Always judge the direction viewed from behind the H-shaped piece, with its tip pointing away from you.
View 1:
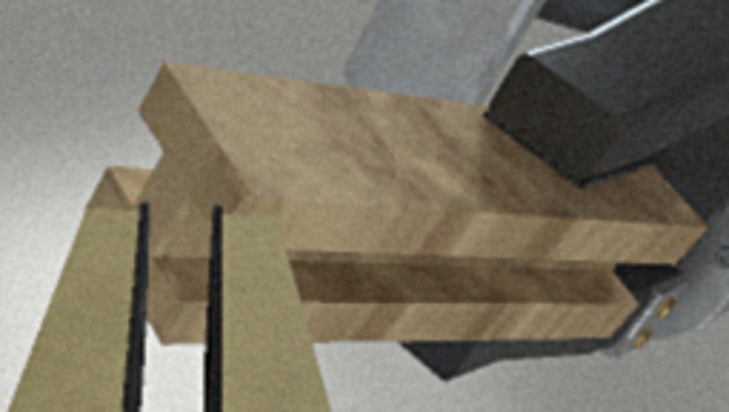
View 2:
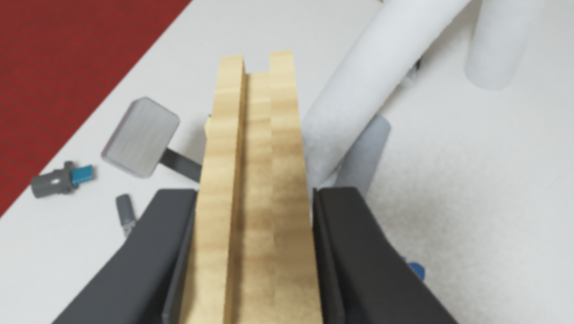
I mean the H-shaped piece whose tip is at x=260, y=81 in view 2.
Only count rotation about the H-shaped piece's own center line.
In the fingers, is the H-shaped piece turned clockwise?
No
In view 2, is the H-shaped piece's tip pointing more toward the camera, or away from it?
Away
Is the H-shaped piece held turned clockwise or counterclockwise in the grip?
Counterclockwise
